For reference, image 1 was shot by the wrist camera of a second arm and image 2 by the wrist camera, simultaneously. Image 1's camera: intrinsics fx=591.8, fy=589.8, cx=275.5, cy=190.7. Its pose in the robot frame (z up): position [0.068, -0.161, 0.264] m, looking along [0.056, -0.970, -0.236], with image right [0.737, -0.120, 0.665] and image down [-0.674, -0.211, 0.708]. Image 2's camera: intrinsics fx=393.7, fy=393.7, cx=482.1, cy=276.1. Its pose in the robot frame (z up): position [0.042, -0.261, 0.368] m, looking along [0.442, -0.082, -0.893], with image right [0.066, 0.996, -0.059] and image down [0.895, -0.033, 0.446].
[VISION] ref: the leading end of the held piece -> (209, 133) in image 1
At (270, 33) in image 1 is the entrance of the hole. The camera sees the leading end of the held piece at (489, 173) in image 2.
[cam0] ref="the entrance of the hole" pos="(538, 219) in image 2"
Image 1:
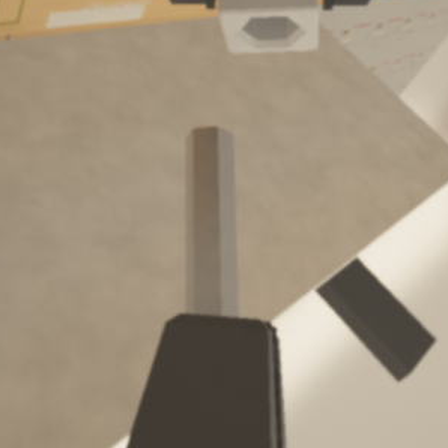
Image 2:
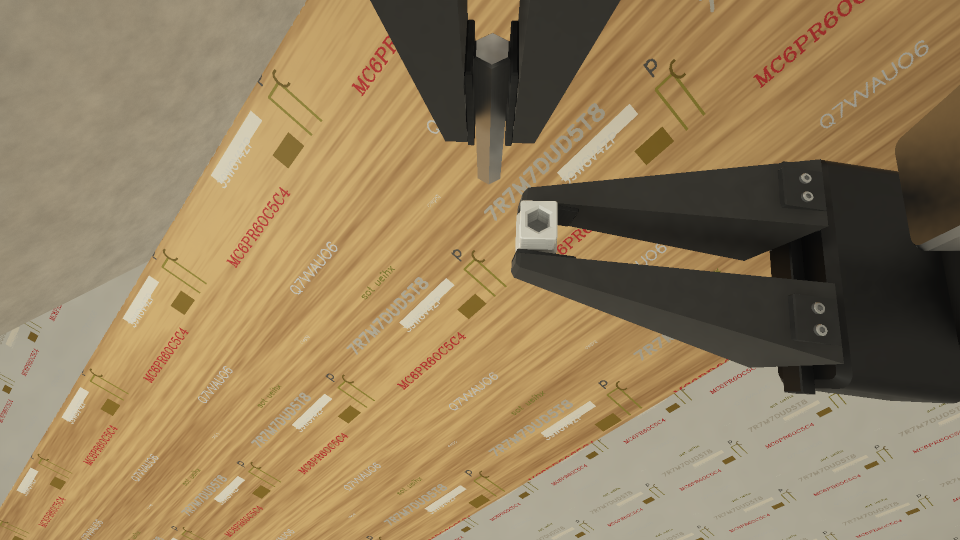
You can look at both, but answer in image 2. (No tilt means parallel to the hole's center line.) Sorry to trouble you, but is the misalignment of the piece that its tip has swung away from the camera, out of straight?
Yes
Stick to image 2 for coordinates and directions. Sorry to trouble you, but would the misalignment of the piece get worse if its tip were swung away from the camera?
Yes
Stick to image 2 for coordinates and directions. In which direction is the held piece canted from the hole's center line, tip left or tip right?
Left
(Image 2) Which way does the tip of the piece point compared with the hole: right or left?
Left
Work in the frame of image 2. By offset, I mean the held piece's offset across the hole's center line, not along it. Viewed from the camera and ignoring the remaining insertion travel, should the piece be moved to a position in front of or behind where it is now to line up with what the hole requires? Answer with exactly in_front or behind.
in_front
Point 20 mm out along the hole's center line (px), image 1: (271, 146)
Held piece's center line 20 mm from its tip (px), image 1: (210, 232)
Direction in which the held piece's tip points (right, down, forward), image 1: [-0.05, -0.95, 0.30]
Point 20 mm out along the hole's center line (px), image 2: (542, 195)
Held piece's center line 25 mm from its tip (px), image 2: (490, 135)
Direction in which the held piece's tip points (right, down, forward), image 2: [0.00, 0.21, 0.98]
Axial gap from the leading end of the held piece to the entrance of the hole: 10.8 mm
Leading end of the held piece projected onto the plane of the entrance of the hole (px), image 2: (490, 187)
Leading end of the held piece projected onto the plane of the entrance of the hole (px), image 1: (210, 82)
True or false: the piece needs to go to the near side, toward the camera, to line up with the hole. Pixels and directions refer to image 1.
True
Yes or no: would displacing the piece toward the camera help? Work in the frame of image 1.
Yes
